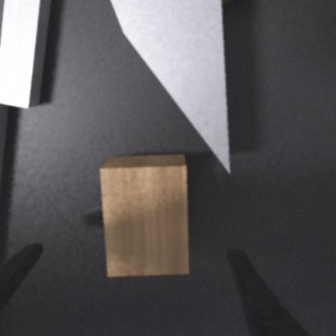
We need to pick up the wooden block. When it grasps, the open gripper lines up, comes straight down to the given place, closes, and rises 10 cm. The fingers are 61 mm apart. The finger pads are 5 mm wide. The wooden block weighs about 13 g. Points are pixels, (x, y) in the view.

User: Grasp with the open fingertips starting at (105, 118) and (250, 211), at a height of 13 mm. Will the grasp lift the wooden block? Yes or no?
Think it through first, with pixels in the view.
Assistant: Way in: clear.
The fingers overlap it by 7 mm from their tips.
They meet a corner or a slope.
That's too steep for friction to hold.
Answer: No
